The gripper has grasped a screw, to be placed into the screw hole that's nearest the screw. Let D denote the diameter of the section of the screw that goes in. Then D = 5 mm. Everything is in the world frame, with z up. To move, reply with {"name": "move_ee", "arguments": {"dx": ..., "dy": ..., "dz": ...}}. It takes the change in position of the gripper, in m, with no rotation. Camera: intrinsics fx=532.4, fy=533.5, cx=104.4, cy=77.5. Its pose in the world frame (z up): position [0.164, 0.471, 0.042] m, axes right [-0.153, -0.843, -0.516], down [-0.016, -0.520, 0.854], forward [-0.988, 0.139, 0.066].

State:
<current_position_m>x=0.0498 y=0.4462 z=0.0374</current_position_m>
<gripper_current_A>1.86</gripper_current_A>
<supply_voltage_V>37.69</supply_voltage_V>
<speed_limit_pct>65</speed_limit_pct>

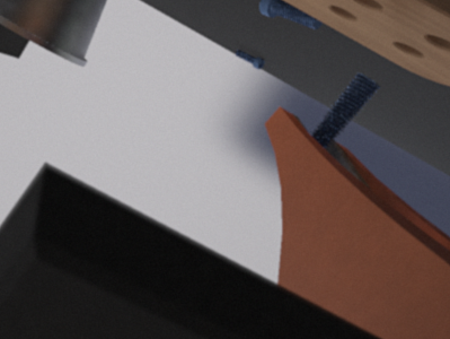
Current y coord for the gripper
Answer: 0.4462 m
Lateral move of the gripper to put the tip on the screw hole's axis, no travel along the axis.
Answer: {"name": "move_ee", "arguments": {"dx": -0.0006, "dy": -0.0032, "dz": 0.0000}}
